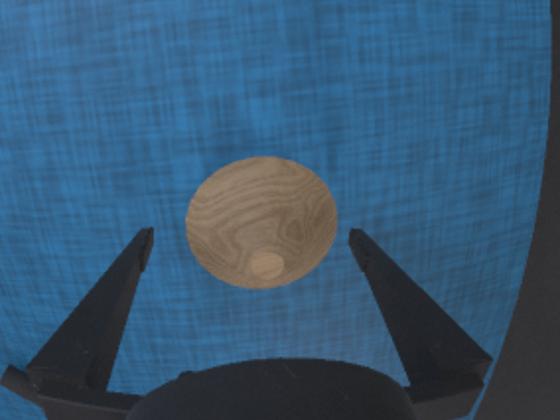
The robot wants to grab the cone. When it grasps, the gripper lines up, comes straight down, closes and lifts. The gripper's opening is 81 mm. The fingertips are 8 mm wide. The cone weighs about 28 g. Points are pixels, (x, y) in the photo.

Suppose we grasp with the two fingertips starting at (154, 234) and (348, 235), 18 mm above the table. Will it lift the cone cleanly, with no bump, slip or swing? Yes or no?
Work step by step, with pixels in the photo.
Way in: clear.
The fingers overlap it by 13 mm from their tips.
They meet a corner or a slope.
That's too steep for friction to hold.
Answer: No
